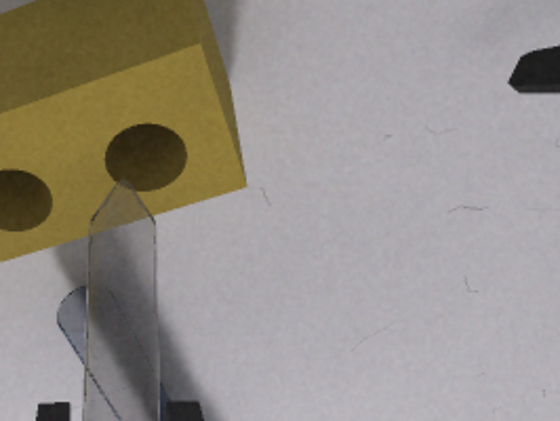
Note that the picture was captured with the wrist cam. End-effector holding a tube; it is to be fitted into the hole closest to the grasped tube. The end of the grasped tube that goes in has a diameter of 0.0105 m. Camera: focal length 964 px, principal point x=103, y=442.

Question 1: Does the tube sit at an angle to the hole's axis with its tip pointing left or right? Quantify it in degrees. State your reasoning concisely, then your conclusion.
Tip at x=123, y=186
30 mm back along its center line: x=121, y=330
If it were straight, that would be at x=130, y=323
The difference has a component of 9.0 px left
At about 6.96 px/mm, that's 9.0 / 6.96 = 1.3 mm
Its back end leans asin(1.3 / 30) = 2° that way, so its tip points right
=> 2° right
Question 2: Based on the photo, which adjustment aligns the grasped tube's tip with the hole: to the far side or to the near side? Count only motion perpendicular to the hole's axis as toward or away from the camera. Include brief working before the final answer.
Tip at x=123, y=186, hole at x=145, y=158
Gap along the axis ≈ 13.5 mm
Pushed straight in, it lands at x=120, y=134
Its miss has a component of 26.5 px to the near side
Scale that way ≈ 4.85 px/mm
Offset = 26.5 / 4.85 = 5.5 mm
=> far side
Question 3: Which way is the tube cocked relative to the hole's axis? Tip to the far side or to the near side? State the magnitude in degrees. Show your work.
If it were straight, the tube would be seen about 39° from end-on
It's seen about 42° from end-on
Its back end leans 42 - 39 = 3° to the far side, so its tip points to the near side
=> 3° to the near side
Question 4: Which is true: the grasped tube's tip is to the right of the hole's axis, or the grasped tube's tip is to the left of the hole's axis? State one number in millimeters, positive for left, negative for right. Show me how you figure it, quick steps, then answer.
Tip at x=123, y=186, hole at x=145, y=158
Gap along the axis ≈ 13.5 mm
Pushed straight in, it lands at x=120, y=134
Its miss has a component of 23.8 px left
Scale that way ≈ 5.83 px/mm
Offset = 23.8 / 5.83 = 4.1 mm
=> 4.1
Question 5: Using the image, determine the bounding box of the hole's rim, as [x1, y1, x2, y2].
[104, 123, 186, 191]
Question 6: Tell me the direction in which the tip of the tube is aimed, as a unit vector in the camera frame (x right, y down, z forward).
[0.02, -0.84, 0.54]
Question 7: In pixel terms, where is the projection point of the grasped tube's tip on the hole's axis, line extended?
x=149, y=210
